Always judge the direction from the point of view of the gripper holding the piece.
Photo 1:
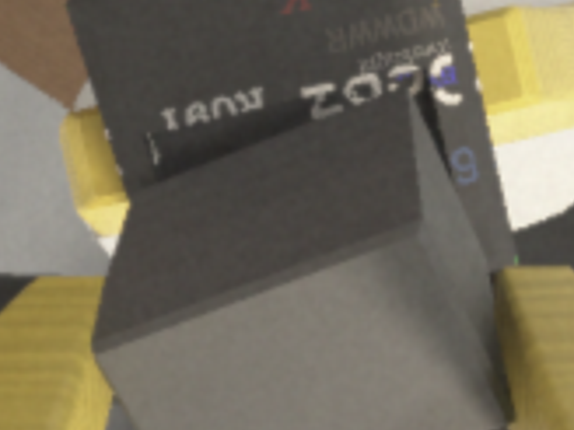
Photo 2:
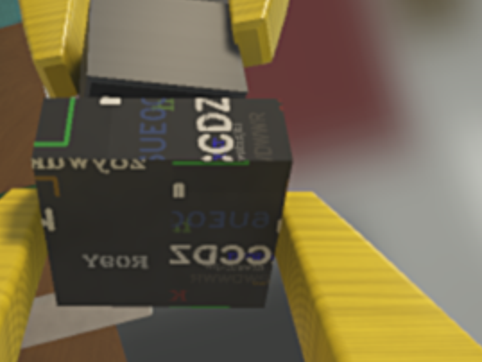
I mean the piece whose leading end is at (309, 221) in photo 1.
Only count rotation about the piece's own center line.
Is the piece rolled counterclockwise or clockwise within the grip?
counterclockwise
